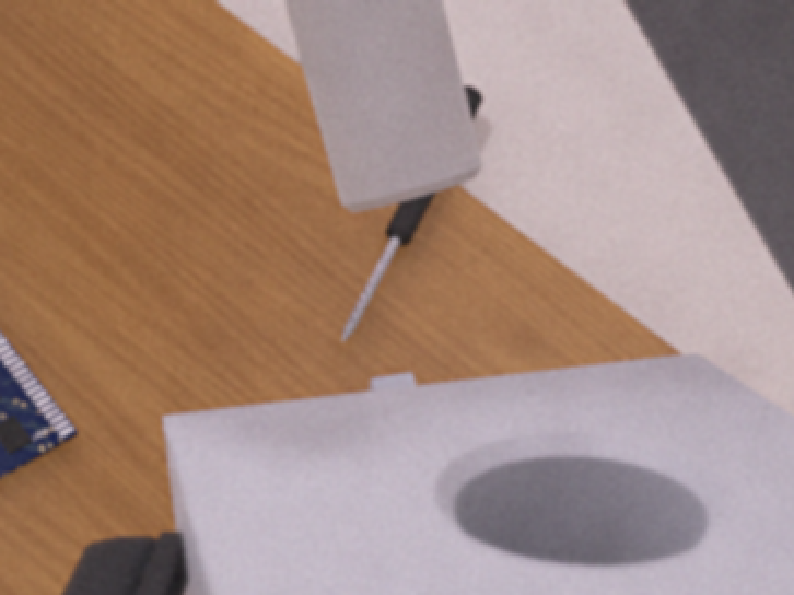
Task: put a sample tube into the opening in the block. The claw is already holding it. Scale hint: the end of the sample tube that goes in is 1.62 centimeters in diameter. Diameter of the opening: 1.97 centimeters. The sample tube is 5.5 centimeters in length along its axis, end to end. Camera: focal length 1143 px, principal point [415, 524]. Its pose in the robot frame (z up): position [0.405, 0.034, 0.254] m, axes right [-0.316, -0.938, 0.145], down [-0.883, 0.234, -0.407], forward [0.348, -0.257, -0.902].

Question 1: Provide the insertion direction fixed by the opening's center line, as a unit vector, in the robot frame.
[-0.61, 0.08, -0.79]

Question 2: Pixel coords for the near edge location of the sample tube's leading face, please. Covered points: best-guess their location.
[407, 199]

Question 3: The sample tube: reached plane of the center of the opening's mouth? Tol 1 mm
no

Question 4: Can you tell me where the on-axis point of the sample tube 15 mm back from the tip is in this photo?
[377, 53]

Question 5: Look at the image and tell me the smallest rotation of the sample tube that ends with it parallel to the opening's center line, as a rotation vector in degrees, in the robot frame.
[8, -13, -8]

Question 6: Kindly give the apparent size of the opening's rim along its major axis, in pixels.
258 px

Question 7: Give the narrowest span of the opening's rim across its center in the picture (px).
114 px

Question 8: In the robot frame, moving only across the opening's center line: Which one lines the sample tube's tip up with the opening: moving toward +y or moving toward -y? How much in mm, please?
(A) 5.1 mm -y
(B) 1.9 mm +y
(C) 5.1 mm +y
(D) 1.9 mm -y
C

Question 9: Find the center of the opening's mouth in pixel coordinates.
[580, 492]

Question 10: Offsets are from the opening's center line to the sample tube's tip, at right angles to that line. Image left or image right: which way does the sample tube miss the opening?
Image left

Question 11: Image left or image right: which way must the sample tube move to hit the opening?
Image right

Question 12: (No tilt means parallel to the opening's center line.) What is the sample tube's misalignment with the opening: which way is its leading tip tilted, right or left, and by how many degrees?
Right, 15.4 degrees

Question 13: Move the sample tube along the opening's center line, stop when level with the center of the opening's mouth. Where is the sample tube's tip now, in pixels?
[415, 296]

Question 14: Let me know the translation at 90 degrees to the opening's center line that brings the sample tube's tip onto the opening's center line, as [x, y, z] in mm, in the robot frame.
[-40.8, 5.1, 32.3]

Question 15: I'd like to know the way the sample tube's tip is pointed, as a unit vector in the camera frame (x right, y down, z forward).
[0.26, 0.91, 0.33]

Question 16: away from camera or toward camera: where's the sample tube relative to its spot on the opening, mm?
away from camera, 49.9 mm

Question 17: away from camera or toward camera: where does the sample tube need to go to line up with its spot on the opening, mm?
toward camera, 49.9 mm

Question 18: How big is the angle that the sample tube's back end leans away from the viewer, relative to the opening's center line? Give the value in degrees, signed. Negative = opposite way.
+7.8

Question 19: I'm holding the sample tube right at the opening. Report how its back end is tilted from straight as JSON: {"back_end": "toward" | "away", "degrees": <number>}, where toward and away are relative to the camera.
{"back_end": "away", "degrees": 7.8}

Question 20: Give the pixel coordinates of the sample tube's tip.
[414, 193]
